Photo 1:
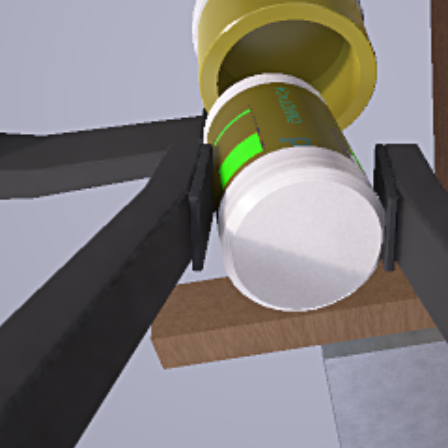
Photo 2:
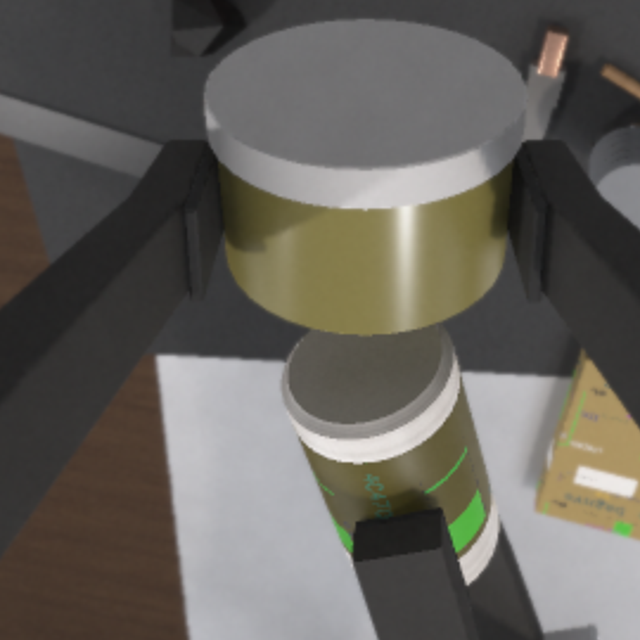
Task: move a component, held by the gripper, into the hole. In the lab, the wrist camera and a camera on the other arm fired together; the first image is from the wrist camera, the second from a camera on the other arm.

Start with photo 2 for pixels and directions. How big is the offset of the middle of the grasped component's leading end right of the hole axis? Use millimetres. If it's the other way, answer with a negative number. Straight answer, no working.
-0.3
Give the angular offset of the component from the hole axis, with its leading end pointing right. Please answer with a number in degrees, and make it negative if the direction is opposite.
-14
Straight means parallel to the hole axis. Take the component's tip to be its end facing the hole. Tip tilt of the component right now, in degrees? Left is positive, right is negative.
+14°
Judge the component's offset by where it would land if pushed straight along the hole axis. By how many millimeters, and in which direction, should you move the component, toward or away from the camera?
8.9 mm away from the camera
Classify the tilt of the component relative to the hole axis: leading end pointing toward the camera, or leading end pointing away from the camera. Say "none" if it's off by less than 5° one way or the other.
none
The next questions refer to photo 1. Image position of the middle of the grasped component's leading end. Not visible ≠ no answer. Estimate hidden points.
[268, 130]
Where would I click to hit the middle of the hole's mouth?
[289, 82]
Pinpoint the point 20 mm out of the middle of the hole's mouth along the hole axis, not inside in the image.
[297, 122]
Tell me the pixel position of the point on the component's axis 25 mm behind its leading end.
[282, 172]
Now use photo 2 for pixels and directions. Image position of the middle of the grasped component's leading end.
[364, 358]
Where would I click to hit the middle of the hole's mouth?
[365, 240]
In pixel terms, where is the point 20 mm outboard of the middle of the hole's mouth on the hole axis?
[365, 317]
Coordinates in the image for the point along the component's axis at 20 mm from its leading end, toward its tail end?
[386, 423]
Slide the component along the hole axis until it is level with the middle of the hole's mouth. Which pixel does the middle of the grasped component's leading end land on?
[364, 268]
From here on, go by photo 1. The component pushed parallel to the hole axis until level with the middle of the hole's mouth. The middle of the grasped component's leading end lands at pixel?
[260, 83]
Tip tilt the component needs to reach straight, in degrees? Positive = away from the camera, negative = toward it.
-13°
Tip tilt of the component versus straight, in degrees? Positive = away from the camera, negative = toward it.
+13°
